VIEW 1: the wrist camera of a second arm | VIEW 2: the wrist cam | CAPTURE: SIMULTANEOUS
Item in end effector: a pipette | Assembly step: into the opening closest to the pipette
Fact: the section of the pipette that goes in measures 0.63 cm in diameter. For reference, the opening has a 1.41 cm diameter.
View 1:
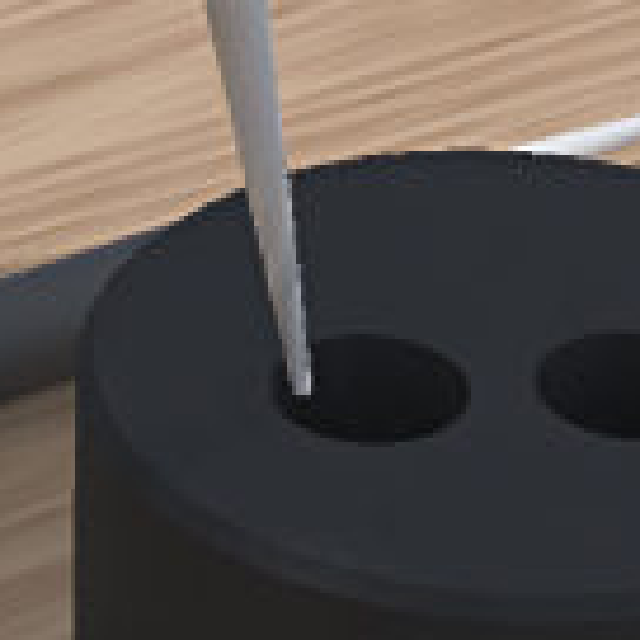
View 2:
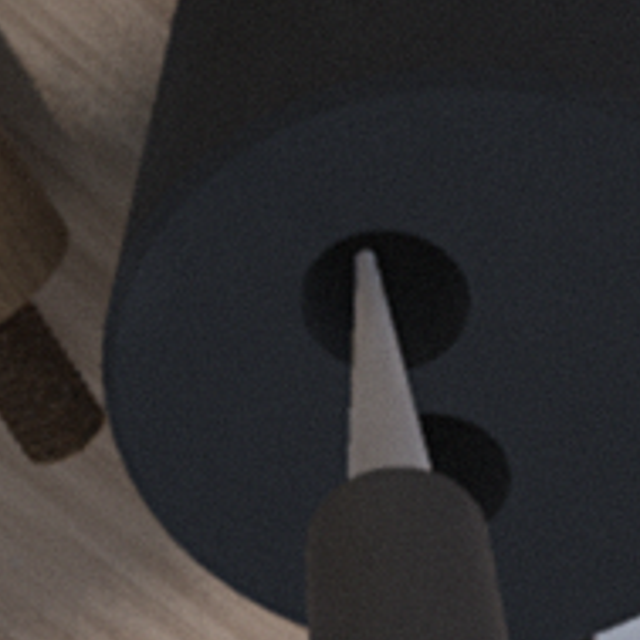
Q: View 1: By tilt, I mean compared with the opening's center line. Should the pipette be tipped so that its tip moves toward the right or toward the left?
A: Its tip should move toward the left.
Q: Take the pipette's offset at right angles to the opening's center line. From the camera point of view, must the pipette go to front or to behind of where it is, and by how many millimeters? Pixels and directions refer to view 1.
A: To behind, 1 mm
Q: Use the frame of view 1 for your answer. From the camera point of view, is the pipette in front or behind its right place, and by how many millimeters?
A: In front, 1 mm
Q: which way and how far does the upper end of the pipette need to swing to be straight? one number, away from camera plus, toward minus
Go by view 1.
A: -5.0°
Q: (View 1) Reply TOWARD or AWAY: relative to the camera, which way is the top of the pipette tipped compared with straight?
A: AWAY
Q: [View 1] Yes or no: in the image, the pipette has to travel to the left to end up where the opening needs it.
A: No
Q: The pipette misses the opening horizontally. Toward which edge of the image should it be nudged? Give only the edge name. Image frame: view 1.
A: right
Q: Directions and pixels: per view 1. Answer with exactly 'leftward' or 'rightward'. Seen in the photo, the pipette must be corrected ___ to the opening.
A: rightward
